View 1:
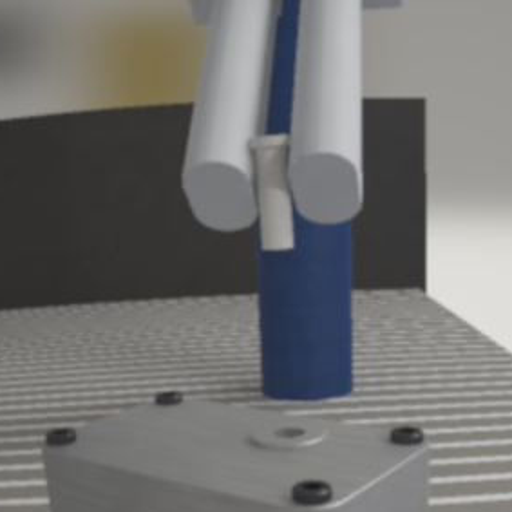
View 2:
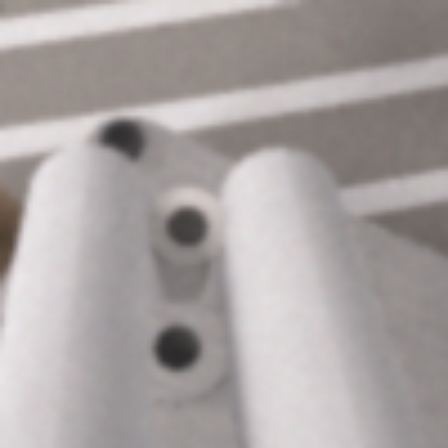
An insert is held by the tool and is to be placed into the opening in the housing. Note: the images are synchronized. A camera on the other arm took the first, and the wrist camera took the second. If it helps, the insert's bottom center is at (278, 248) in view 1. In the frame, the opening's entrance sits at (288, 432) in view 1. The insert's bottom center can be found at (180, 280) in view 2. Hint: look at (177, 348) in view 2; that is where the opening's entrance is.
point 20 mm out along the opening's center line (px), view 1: (284, 336)
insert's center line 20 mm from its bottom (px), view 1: (271, 146)
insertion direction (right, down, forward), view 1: [0.01, 0.95, 0.30]
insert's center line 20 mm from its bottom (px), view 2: (187, 231)
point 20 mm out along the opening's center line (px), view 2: (175, 316)
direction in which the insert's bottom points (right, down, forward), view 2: [-0.06, 0.48, 0.88]
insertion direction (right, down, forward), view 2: [-0.02, 0.48, 0.88]
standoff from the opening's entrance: 37.8 mm
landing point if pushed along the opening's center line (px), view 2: (182, 346)
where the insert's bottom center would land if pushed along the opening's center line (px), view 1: (285, 433)
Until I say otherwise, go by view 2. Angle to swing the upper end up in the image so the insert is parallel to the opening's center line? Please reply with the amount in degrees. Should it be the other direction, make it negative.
0
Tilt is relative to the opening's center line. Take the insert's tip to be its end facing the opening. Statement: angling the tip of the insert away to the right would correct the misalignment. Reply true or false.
true
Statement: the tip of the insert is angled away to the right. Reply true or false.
false
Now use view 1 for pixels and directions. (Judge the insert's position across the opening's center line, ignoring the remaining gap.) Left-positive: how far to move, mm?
-0.8 mm
